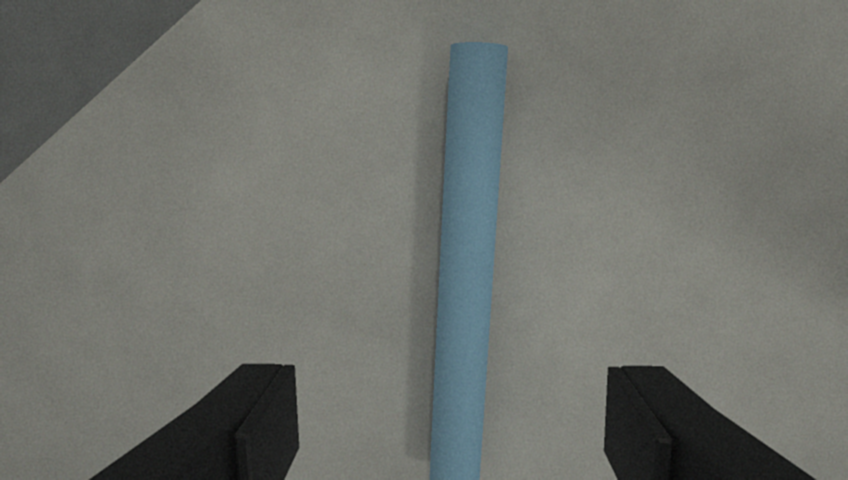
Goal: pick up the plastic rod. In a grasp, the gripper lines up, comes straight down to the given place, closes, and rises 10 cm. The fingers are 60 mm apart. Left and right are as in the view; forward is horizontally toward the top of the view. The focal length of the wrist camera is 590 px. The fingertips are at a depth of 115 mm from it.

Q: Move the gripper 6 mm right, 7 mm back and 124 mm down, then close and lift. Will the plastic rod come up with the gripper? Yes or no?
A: No

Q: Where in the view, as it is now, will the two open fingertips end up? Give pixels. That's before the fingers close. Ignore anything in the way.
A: (388, 283) and (537, 283)

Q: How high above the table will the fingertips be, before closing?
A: 26 mm
